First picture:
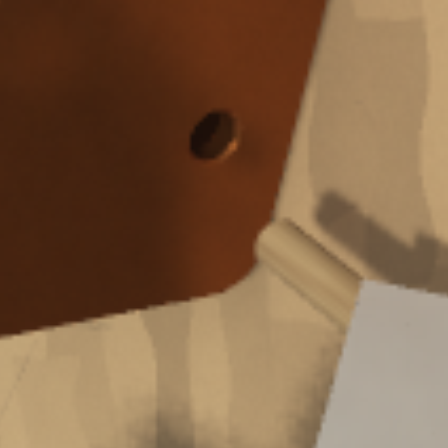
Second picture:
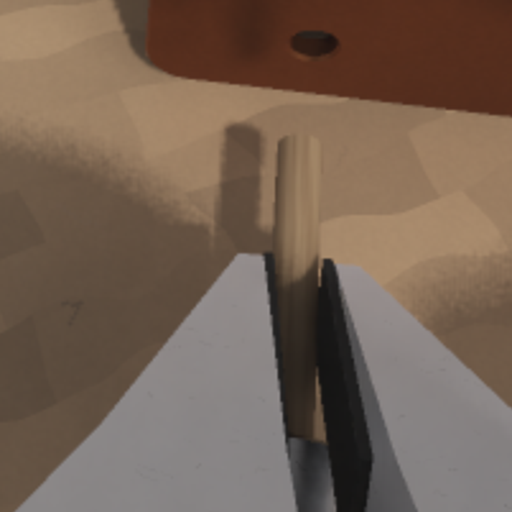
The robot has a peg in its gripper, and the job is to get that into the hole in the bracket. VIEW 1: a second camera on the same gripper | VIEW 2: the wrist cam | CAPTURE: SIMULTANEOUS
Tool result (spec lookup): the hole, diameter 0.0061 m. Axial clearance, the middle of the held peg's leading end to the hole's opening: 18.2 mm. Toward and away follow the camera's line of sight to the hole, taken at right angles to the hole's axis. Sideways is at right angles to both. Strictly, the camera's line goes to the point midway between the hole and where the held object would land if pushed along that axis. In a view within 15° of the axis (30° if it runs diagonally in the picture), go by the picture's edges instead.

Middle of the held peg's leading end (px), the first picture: (275, 241)
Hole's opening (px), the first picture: (215, 137)
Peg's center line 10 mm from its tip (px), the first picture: (337, 292)
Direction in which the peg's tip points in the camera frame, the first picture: [-0.64, -0.53, 0.55]
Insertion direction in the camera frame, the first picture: [-0.65, -0.53, 0.54]
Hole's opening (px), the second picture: (313, 46)
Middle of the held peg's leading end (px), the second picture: (299, 145)
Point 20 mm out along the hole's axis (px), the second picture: (308, 182)
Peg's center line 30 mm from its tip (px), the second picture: (289, 394)
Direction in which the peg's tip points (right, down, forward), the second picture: [0.14, -0.83, 0.54]
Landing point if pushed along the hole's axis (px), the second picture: (305, 20)
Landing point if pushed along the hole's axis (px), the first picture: (172, 158)
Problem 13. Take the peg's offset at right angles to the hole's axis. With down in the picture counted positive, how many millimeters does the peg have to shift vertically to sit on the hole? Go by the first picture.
-4.6 mm
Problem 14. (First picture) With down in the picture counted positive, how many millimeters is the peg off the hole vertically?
4.6 mm
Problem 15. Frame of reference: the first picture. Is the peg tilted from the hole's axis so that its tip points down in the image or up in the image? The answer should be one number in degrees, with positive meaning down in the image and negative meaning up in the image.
-1
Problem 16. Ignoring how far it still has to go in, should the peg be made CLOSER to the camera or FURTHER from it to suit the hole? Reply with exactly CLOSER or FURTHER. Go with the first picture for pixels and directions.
FURTHER
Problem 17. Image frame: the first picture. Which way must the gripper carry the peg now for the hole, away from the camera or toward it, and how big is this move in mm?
Away from the camera, 3.2 mm.
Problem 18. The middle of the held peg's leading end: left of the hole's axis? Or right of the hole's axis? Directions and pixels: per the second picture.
Left
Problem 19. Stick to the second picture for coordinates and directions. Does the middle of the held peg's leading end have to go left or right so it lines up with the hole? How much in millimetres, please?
Right, 1.2 mm
